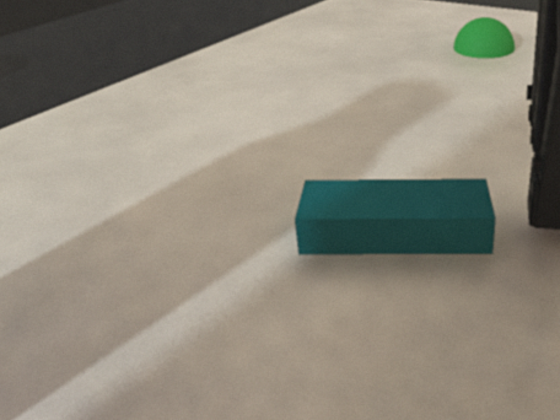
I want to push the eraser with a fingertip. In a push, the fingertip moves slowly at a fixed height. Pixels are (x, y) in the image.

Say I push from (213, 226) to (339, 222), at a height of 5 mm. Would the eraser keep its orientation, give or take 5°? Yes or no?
Yes
